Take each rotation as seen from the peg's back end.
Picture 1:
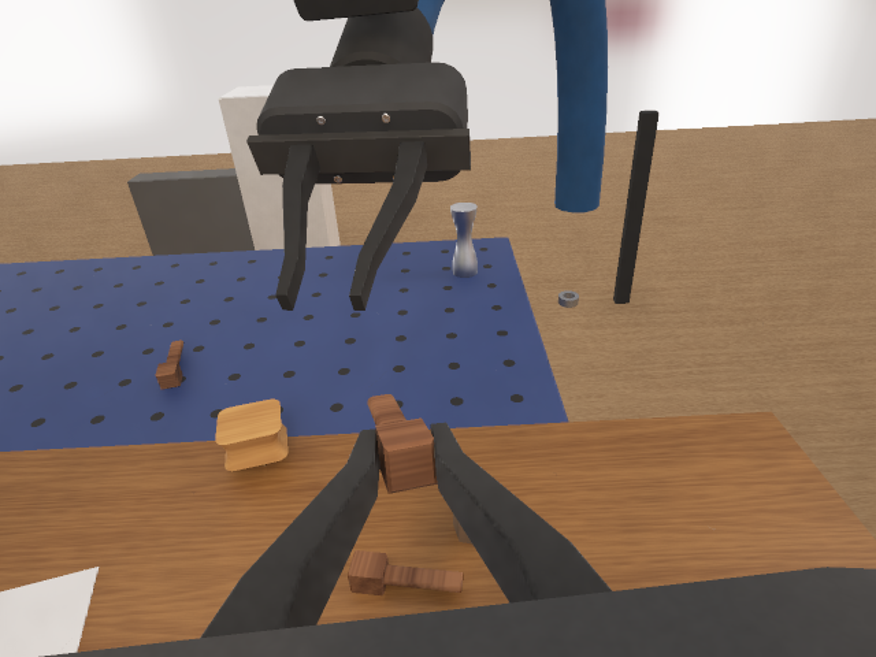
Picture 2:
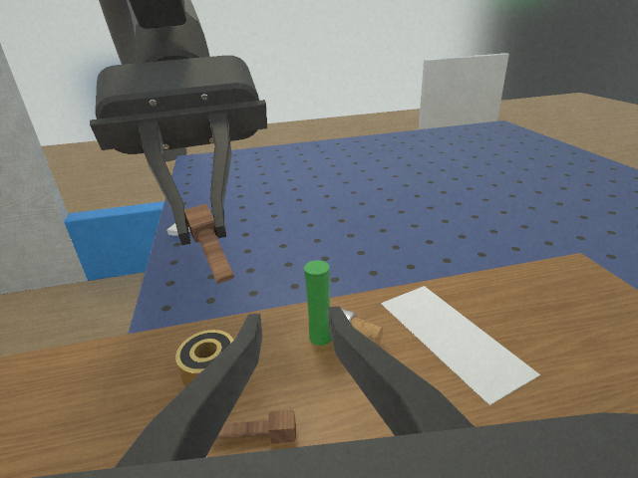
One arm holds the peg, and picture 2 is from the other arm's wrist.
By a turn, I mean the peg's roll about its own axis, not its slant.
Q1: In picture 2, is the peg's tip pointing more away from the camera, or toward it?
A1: Toward
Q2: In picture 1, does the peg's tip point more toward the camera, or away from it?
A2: Away
